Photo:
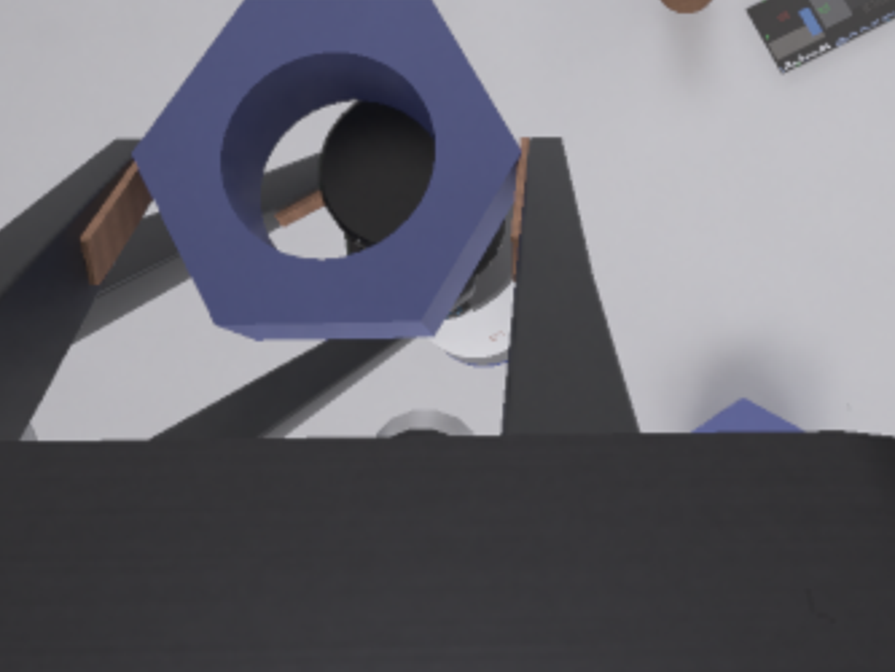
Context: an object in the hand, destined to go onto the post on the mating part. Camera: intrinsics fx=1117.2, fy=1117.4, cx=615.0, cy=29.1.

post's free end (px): (403,164)
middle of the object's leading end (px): (354,189)
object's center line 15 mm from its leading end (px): (332,157)
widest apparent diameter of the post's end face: 165 px
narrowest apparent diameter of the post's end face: 154 px
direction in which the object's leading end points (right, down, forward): [-0.07, 0.34, 0.94]
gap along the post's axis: 1 mm
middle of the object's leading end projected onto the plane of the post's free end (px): (356,191)
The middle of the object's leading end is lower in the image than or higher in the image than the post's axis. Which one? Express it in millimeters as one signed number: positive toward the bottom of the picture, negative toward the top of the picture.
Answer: 3
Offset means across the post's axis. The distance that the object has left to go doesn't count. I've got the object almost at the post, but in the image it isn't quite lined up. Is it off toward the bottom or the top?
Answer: bottom
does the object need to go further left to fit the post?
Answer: no
